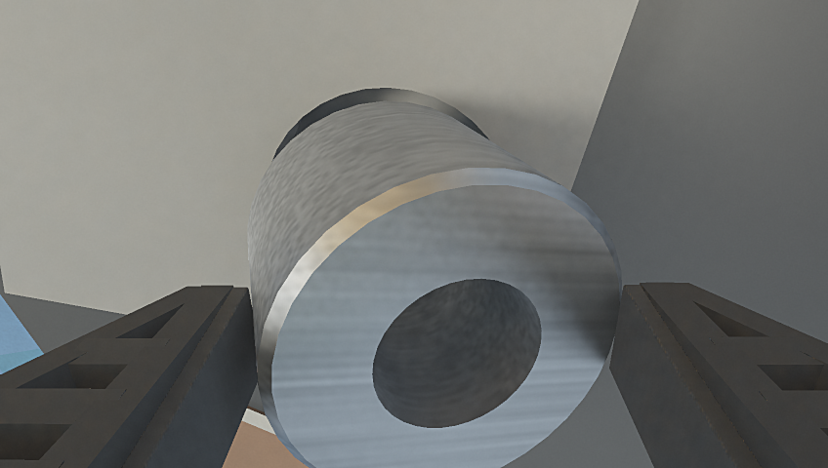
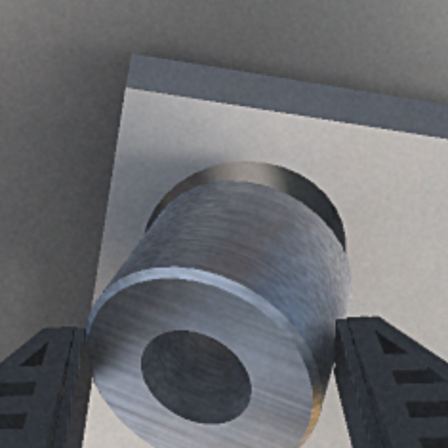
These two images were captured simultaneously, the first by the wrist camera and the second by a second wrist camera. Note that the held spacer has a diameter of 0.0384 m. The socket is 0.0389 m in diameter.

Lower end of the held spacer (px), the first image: [384, 233]
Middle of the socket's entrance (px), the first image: [387, 211]
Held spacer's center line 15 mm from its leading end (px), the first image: [415, 284]
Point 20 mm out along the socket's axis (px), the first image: [376, 276]
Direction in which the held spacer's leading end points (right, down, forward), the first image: [-0.29, -0.41, 0.86]
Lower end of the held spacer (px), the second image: [245, 274]
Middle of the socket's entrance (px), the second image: [243, 252]
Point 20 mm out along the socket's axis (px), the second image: [251, 315]
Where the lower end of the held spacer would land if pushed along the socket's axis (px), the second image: [243, 252]
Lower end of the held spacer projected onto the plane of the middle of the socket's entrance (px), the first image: [388, 212]
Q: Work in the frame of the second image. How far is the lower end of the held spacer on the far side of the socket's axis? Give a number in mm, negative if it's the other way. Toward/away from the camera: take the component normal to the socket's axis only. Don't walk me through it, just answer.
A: 0
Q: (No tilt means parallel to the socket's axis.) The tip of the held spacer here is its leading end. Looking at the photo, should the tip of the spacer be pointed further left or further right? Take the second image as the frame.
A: It should be pointed further left.
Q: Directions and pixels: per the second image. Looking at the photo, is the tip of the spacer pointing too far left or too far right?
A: It's pointing too far right.
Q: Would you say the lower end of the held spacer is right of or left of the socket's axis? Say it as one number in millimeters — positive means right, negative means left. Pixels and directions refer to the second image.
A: 0
